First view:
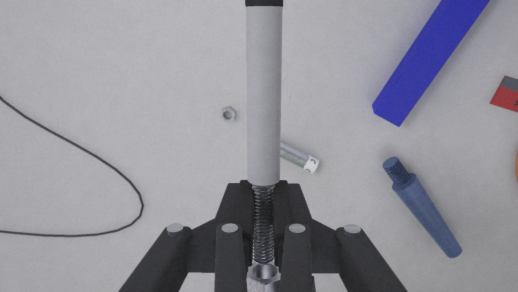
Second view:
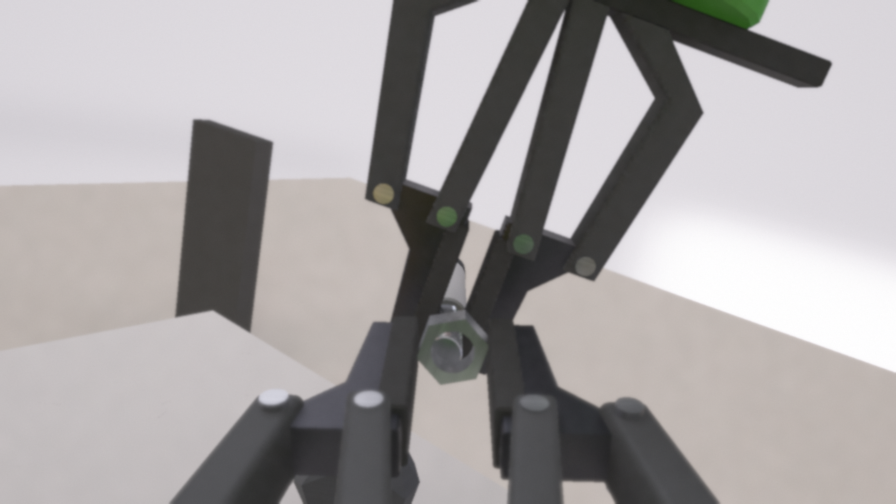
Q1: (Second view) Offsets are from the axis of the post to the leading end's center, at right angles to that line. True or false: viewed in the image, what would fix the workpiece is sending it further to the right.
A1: False
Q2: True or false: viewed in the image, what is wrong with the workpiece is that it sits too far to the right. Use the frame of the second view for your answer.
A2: True
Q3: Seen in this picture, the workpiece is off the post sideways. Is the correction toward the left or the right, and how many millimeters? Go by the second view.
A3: Toward the left, 2 mm
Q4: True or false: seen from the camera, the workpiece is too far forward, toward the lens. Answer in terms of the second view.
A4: True
